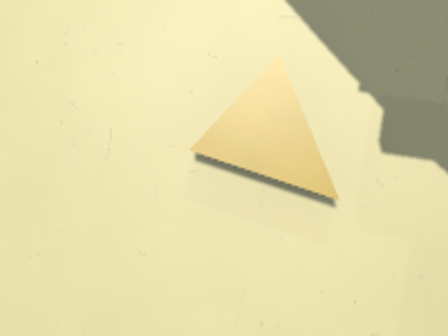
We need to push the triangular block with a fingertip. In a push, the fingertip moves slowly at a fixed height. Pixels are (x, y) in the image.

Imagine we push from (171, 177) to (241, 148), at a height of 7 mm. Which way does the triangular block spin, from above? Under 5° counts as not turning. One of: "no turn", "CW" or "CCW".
CW
